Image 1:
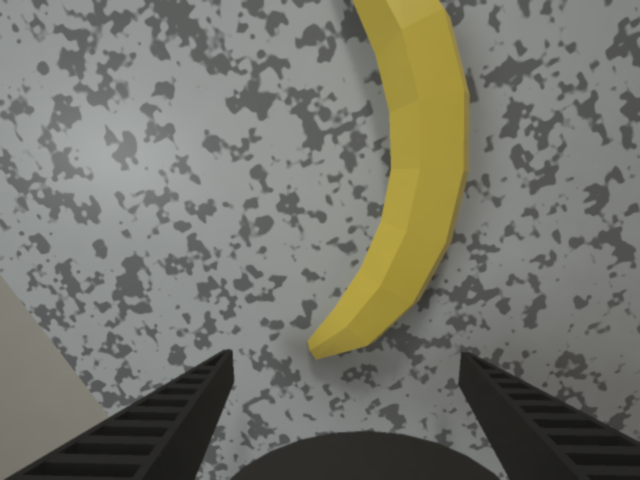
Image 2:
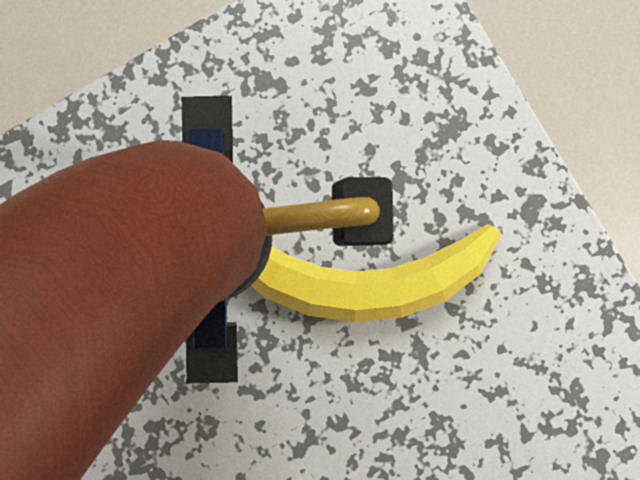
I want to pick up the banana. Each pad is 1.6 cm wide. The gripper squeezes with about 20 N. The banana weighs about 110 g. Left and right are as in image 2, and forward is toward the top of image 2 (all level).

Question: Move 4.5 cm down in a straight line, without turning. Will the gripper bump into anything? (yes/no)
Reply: yes
